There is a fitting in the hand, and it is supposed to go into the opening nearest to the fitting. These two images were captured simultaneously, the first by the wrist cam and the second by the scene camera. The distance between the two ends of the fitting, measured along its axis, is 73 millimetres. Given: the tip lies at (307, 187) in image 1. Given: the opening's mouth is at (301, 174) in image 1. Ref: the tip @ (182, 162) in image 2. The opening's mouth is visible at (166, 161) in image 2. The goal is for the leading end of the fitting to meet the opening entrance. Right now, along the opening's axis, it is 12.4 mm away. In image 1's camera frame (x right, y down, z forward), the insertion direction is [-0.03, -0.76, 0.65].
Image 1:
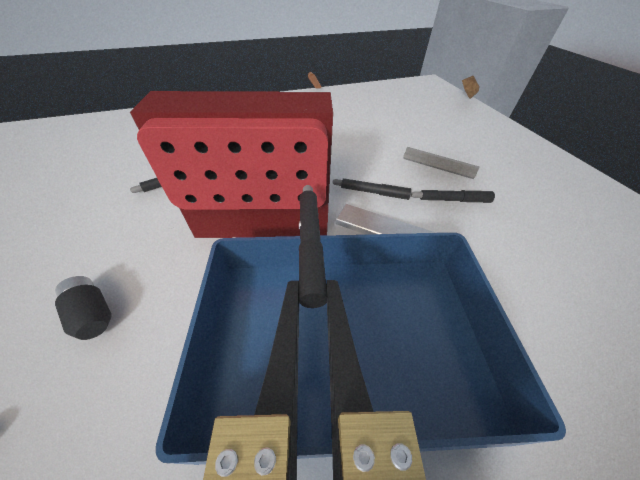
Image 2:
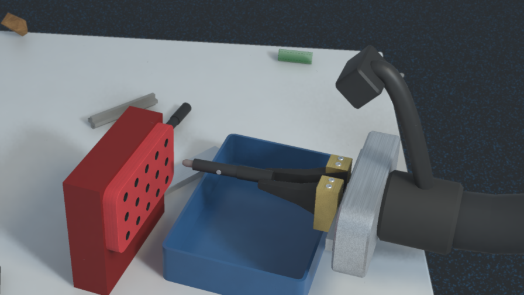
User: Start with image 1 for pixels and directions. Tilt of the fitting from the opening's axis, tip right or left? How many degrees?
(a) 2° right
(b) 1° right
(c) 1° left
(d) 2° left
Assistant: d
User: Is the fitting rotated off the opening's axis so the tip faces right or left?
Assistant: Left
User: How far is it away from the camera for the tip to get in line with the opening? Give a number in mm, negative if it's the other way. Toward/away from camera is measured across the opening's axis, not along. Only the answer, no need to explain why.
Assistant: 0.5
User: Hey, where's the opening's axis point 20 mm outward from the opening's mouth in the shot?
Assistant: (301, 196)
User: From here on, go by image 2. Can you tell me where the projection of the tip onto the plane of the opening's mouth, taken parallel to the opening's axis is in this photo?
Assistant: (168, 158)
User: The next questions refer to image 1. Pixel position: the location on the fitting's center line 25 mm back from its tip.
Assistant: (309, 216)
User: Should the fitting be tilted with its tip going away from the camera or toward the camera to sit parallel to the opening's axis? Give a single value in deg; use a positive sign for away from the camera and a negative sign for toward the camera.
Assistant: -3
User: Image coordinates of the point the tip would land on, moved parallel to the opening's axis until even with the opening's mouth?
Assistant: (307, 174)
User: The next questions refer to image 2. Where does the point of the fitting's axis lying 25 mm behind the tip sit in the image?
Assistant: (213, 167)
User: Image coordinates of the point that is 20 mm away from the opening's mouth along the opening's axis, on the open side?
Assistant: (190, 167)
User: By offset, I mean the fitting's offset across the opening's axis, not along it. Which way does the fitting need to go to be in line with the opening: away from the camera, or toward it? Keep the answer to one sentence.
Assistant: It needs to go toward the camera.
